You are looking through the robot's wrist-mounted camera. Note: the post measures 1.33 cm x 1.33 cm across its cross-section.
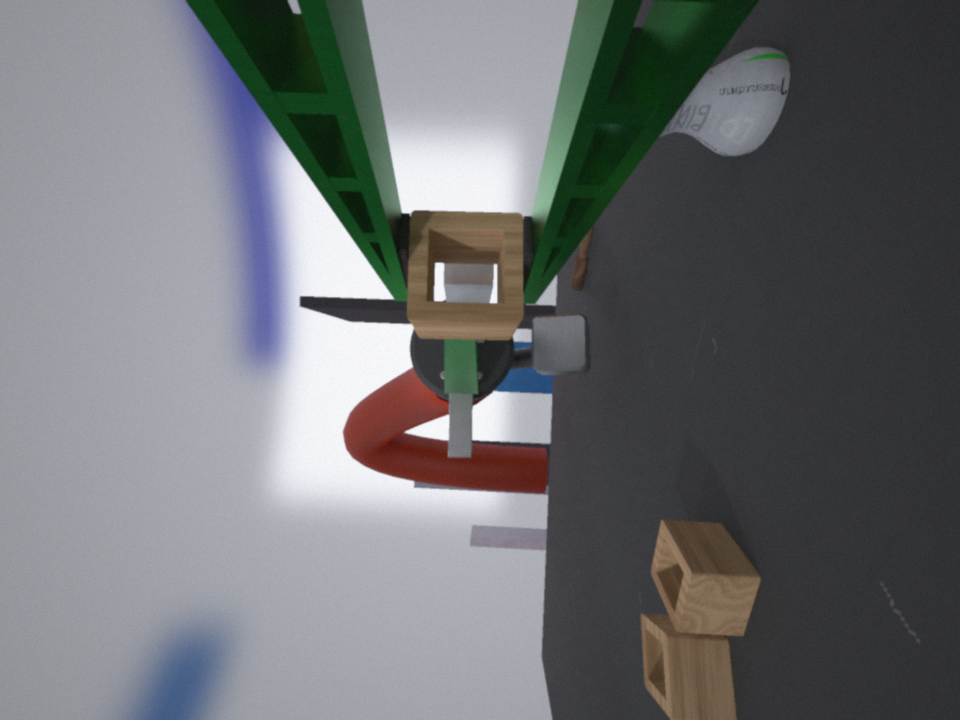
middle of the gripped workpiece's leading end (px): (465, 293)
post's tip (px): (468, 260)
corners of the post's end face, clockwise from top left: (444, 236), (494, 237), (493, 285), (443, 284)
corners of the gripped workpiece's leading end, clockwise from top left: (420, 248), (512, 250), (512, 340), (417, 338)
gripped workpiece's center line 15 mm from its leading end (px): (466, 272)
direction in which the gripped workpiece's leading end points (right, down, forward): [-0.03, 0.14, 0.99]
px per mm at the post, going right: 3.7
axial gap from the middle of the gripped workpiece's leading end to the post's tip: 7.9 mm
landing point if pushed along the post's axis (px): (465, 302)
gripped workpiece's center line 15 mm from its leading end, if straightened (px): (466, 272)
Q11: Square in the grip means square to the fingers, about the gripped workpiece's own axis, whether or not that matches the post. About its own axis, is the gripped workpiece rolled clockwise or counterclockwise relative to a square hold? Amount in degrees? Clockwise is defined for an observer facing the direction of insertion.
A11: 0°
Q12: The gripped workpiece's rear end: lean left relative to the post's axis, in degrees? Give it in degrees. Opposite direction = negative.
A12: 0
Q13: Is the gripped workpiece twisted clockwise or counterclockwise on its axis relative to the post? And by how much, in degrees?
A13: 0°
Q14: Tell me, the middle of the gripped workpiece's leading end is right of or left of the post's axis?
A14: left
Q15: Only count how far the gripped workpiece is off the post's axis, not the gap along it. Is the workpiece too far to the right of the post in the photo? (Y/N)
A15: N
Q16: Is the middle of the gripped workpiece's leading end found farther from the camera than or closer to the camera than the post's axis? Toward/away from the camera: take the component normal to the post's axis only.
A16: closer
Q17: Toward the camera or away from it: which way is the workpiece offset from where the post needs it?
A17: Toward
